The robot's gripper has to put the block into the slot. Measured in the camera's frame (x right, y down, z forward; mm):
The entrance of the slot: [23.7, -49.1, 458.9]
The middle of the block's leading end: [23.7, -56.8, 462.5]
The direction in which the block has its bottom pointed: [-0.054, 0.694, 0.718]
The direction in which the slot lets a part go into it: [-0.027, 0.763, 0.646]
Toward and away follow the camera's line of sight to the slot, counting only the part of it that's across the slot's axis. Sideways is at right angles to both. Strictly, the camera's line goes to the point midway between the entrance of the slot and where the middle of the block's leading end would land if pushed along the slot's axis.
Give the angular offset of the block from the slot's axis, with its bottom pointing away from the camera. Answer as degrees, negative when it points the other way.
6
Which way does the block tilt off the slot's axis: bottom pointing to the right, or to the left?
left
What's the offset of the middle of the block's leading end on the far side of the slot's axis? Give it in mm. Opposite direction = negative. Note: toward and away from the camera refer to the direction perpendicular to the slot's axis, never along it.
7.7
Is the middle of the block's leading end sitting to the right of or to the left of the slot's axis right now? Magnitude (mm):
left, 0.8 mm
